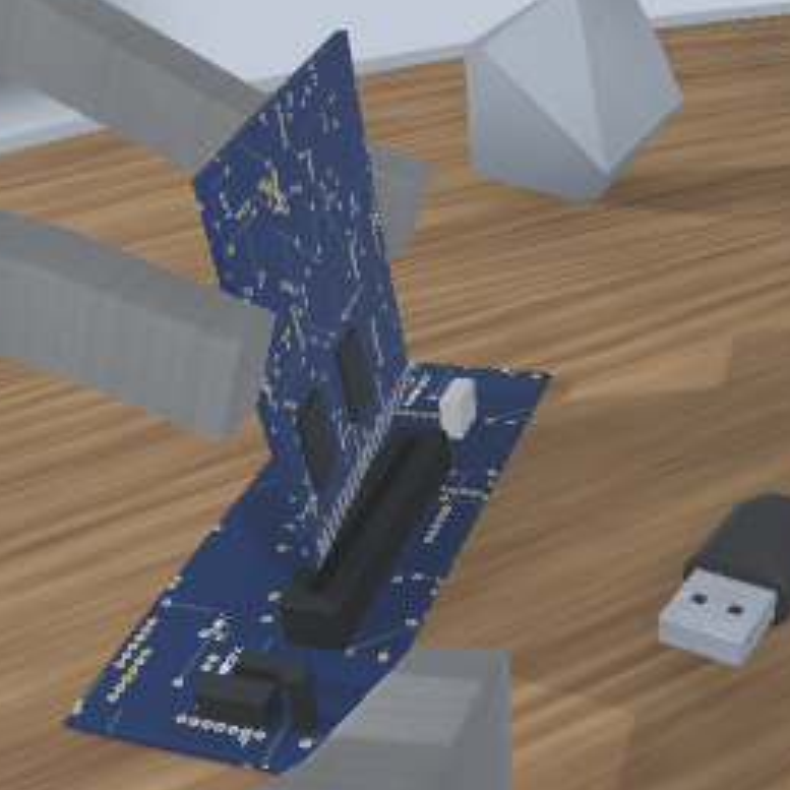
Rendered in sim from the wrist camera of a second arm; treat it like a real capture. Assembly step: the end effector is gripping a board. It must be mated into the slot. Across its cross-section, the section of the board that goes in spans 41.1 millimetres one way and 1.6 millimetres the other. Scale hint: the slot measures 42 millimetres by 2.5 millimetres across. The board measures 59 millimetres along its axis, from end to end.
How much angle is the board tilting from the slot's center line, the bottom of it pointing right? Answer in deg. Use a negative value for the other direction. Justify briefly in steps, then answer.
Bottom at (364, 467)
50 mm back along its center line: (290, 161)
If it were straight, that would be at (325, 133)
The difference has a component of 36.4 px left
At about 7.95 px/mm, that's 36.4 / 7.95 = 4.6 mm
Its top leans asin(4.6 / 50) = 5° that way, so its bottom points right
So: 5

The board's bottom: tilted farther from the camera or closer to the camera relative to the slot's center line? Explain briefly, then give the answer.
If it were straight, the board would be seen about 59° from end-on
It's seen about 50° from end-on
Its top leans 59 - 50 = 9° closer to the camera, so its bottom points farther from the camera
So: farther

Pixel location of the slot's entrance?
(369, 507)

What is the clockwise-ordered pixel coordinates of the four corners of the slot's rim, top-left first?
(409, 436), (423, 437), (322, 593), (305, 590)

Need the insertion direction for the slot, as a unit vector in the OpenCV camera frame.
[-0.01, 0.86, 0.51]

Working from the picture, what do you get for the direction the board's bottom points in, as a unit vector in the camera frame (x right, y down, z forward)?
[0.03, 0.76, 0.65]

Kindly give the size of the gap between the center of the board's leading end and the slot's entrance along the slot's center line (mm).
6.1

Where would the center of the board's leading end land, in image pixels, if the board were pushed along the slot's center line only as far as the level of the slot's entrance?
(368, 502)

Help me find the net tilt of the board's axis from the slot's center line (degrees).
11
